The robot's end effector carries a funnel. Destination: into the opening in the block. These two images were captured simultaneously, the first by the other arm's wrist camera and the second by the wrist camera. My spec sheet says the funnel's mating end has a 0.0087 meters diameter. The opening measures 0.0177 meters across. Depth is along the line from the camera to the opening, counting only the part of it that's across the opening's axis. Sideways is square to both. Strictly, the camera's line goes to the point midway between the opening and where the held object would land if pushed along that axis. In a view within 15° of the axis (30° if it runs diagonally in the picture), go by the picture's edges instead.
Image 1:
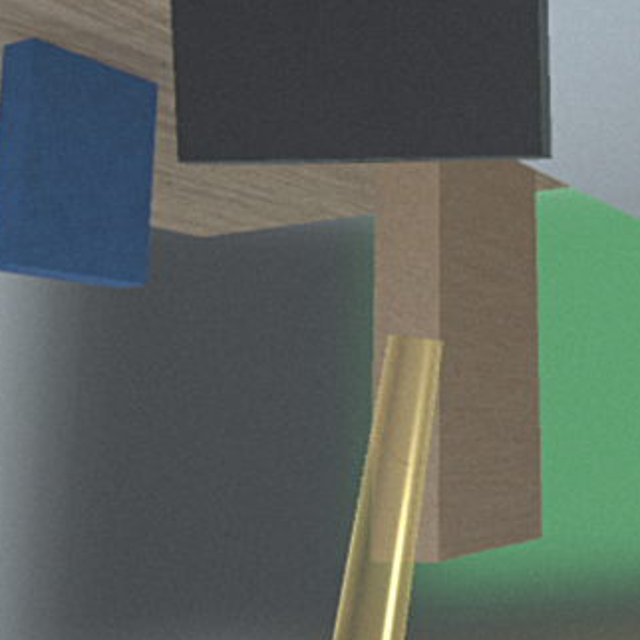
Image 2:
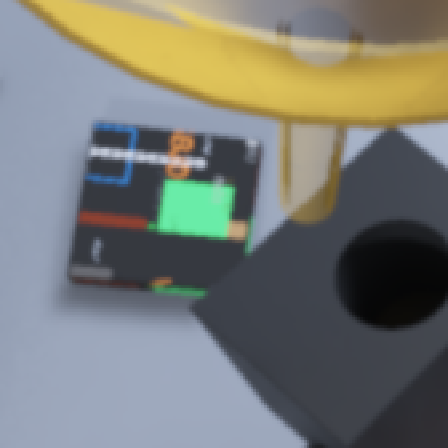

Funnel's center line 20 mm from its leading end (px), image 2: (313, 124)
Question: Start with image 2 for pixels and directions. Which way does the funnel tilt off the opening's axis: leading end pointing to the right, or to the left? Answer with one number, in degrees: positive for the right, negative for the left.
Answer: -13
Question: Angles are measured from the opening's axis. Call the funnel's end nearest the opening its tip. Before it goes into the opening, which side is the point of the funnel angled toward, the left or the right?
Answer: It's angled toward the left.
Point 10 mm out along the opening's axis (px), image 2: (384, 244)
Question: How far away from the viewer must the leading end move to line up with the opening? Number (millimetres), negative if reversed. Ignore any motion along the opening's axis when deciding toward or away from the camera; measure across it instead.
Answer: -3
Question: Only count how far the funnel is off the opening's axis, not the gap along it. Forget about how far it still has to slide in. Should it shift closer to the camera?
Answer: Yes
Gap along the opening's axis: 23 mm
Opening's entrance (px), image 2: (396, 273)
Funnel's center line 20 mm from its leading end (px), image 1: (391, 492)
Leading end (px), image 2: (307, 199)
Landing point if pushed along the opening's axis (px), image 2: (343, 272)
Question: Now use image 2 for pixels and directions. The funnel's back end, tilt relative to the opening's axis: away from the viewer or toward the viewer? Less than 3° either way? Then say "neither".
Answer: Toward
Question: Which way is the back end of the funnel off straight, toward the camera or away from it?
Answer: Toward the camera, by 7°.
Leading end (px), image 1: (416, 337)
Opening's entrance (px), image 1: (363, 161)
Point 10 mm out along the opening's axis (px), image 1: (366, 241)
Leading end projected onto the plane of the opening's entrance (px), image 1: (410, 161)
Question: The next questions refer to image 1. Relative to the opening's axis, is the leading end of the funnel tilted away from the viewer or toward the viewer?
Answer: Away
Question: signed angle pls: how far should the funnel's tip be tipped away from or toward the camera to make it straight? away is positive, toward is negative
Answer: -9°
